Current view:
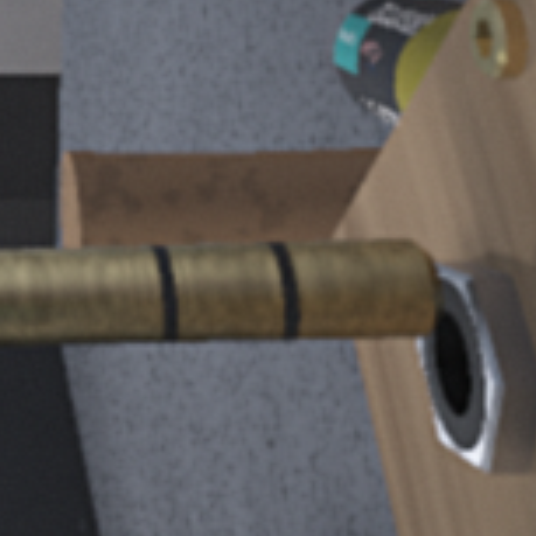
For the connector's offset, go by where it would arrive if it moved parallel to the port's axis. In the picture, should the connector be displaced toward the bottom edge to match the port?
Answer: Yes
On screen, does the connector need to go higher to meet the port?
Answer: No
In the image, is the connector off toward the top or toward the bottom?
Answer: Top
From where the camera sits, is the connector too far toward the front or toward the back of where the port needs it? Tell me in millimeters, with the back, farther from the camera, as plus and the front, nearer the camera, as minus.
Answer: -3.2 mm
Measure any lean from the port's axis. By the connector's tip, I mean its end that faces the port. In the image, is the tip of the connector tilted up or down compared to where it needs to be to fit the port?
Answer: up
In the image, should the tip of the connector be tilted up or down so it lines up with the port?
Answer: down
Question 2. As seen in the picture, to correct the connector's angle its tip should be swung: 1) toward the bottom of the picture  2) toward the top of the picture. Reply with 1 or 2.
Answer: 1
